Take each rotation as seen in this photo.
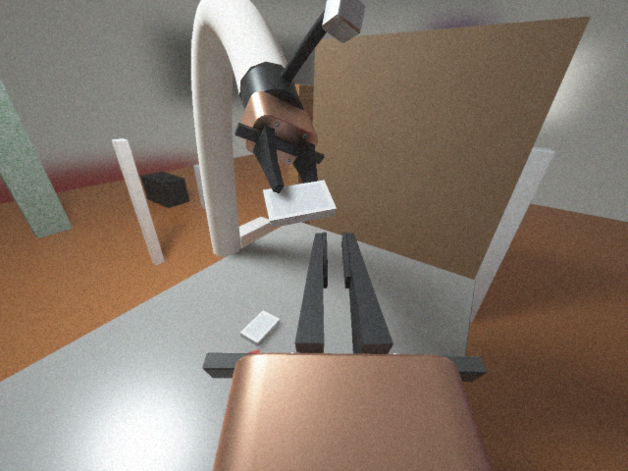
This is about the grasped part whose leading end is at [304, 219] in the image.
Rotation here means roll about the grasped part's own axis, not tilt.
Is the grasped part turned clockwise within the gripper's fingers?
No

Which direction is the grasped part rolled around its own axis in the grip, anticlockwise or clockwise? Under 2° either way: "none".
Anticlockwise
